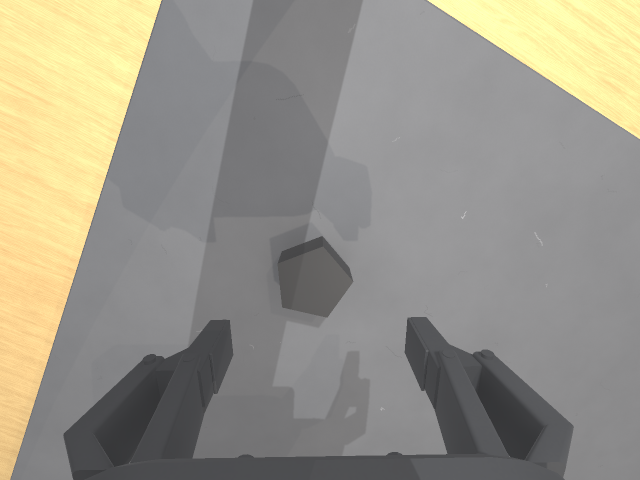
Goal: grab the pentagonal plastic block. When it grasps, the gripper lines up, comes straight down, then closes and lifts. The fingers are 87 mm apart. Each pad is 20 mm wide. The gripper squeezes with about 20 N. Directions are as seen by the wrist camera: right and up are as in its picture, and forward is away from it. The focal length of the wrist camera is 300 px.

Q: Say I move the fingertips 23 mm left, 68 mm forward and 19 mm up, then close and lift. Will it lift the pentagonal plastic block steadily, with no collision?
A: No
